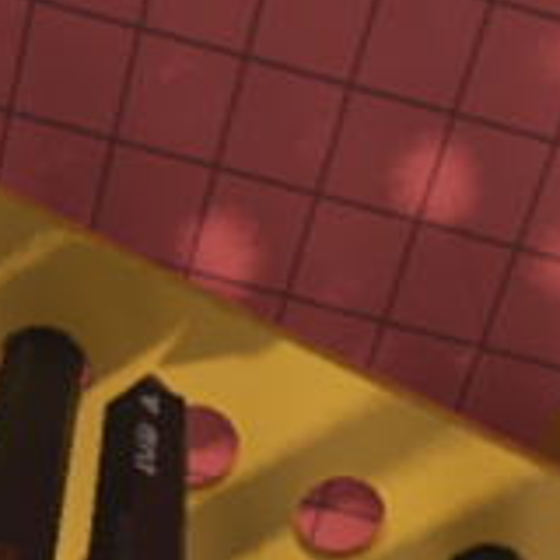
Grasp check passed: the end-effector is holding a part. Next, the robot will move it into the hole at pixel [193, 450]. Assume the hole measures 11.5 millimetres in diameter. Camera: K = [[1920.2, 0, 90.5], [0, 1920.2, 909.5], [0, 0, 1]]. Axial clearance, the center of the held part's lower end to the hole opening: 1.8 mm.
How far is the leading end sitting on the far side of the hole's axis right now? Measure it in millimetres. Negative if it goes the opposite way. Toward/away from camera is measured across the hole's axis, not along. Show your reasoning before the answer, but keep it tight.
Leading end at [150, 375], hole at [193, 450]
Gap along the axis ≈ 1.8 mm
Pushed straight in, it lands at [150, 370]
Its miss has a component of 77.9 px closer to the camera
Scale that way ≈ 7.84 px/mm
Offset = 77.9 / 7.84 = 9.9 mm
So: -9.9

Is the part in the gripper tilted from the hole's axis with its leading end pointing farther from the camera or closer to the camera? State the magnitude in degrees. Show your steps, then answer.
Leading end at [150, 375]
30 mm back along its center line: [142, 488]
If it were straight, that would be at [143, 473]
The difference has a component of 15.6 px farther from the camera
At about 8.7 px/mm, that's 15.6 / 8.7 = 1.8 mm
Its rear end leans asin(1.8 / 30) = 3° that way, so its leading end points closer to the camera
So: Closer, 3°

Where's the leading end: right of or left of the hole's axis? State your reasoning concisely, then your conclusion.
Leading end at [150, 375], hole at [193, 450]
Gap along the axis ≈ 1.8 mm
Pushed straight in, it lands at [150, 370]
Its miss has a component of 46.1 px left
Scale that way ≈ 8.12 px/mm
Offset = 46.1 / 8.12 = 5.7 mm
So: Left

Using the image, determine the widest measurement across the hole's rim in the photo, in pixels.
92 px

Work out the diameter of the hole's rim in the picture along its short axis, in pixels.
87 px

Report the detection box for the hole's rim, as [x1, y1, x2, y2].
[148, 405, 239, 493]

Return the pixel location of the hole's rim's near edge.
[196, 405]

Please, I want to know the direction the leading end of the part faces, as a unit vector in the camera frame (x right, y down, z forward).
[0.05, -0.63, 0.78]

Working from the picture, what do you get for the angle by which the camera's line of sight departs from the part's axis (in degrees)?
23°

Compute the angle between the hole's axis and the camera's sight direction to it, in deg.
22°
